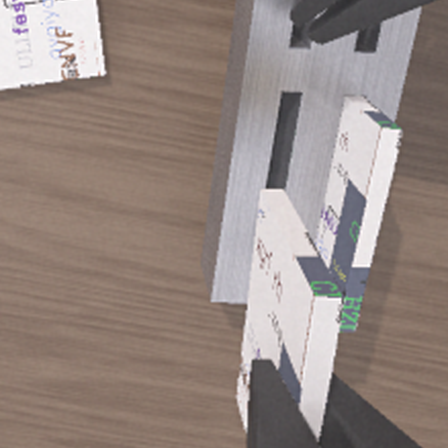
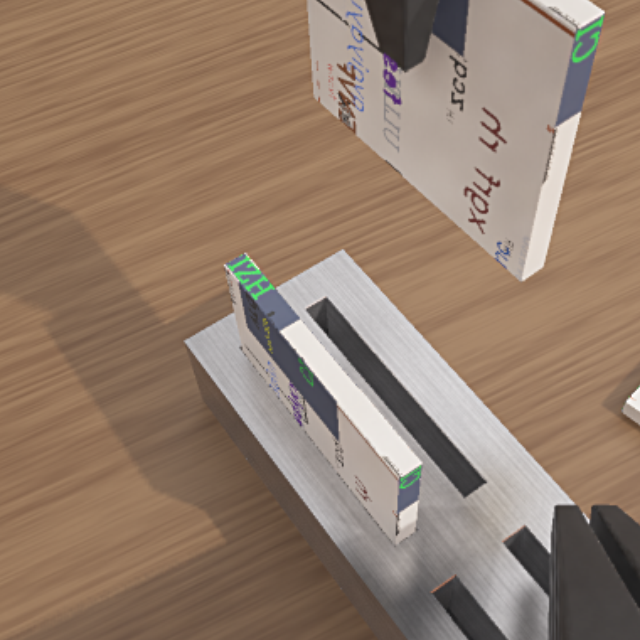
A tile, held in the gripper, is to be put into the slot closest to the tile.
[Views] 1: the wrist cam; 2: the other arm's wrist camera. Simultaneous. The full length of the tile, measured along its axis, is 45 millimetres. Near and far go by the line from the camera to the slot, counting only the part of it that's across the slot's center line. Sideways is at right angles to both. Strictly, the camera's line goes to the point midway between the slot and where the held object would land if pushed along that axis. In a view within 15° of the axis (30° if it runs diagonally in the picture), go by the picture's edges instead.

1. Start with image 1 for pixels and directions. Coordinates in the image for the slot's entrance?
x=275, y=190

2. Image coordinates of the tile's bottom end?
x=258, y=299

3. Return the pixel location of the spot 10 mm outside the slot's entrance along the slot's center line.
x=283, y=205

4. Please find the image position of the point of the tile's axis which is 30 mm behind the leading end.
x=287, y=380

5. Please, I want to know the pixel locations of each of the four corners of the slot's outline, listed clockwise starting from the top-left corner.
x=282, y=91, x=302, y=92, x=269, y=279, x=250, y=278

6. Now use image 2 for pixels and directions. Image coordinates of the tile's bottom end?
x=420, y=177

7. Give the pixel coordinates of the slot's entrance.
x=390, y=390

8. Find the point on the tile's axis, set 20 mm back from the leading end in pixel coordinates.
x=426, y=79

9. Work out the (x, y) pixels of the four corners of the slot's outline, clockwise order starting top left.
x=305, y=308, x=325, y=296, x=486, y=481, x=464, y=496

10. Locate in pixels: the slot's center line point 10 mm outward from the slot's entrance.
x=391, y=363

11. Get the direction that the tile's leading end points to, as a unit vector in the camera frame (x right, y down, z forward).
[0.03, 0.51, 0.86]

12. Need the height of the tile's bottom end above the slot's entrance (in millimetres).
44.7 mm

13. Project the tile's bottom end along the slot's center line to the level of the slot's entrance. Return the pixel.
x=411, y=330

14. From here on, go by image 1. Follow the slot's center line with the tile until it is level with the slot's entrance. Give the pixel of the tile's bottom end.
x=226, y=218

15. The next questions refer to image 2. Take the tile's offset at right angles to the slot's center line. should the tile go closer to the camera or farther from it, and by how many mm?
closer to the camera, 14.1 mm

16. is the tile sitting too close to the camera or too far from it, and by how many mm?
too far from the camera, 14.1 mm

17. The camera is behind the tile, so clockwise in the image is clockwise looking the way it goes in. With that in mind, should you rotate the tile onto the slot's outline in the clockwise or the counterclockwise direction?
Rotate it in the clockwise direction.

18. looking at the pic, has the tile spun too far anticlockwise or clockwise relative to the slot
anticlockwise

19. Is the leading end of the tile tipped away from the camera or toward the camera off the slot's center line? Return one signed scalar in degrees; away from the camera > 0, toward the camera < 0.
-1

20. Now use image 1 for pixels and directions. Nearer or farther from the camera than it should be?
farther

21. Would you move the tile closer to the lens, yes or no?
Yes

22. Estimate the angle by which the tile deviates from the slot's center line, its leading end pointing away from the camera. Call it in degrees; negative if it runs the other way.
0

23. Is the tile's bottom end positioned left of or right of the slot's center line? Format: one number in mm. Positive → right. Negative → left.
-14.5
